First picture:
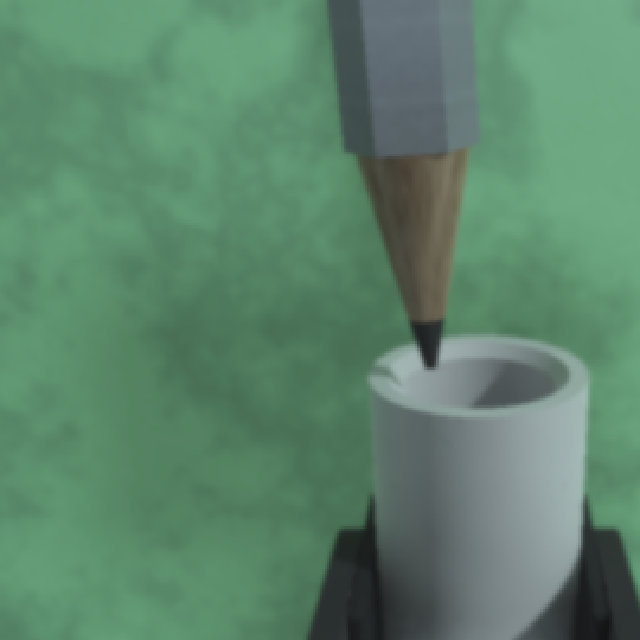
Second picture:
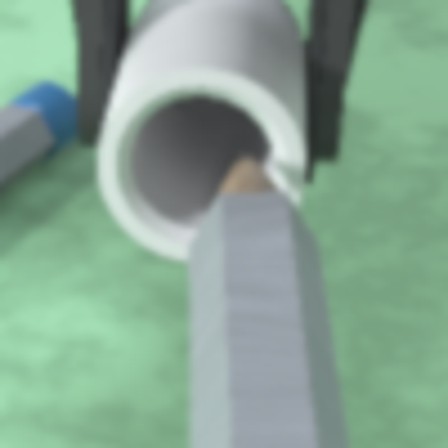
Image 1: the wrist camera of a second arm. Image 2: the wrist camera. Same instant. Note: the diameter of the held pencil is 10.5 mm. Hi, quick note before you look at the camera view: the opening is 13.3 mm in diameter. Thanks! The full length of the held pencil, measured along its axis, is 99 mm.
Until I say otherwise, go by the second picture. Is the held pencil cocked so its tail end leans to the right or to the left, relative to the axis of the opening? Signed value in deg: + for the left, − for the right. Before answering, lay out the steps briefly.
Leading end at x=247, y=156
30 mm back along its center line: x=259, y=311
If it were straight, that would be at x=236, y=300
The difference has a component of 24.4 px to the right
At about 13.28 px/mm, that's 24.4 / 13.28 = 1.8 mm
Its tail end leans asin(1.8 / 30) = 3° that way, so its leading end points to the left
Final answer: -3
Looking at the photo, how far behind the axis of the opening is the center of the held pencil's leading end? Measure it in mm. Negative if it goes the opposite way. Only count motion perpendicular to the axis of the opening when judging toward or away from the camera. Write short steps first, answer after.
The second picture: leading end at x=247, y=156, opening at x=201, y=168
The first picture: leading end at x=430, y=367, opening at x=478, y=372
Let g be the gap along the axis, d the offset away from the second picture's camera, and s the offset to the right in the second picture
s ≈ 3.9 mm
In the second picture it looks -1.6 mm out along the axis: 0.37 g + 0.93 d - 0.03 s = -1.6
In the first picture it looks 0.4 mm out along the axis: 0.93 g + 0.37 d + 0.02 s = 0.4
Solving: g = 1.2 mm, d = -2.1 mm
Final answer: -2.1
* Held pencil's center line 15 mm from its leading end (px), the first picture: x=415, y=186
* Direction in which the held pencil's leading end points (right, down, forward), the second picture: [-0.07, -0.46, 0.88]
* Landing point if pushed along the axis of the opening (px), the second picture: x=247, y=151
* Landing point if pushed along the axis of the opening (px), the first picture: x=431, y=380
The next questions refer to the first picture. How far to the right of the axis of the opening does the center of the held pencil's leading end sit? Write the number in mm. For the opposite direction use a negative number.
-4.1
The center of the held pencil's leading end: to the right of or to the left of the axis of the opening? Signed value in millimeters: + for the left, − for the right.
4.1
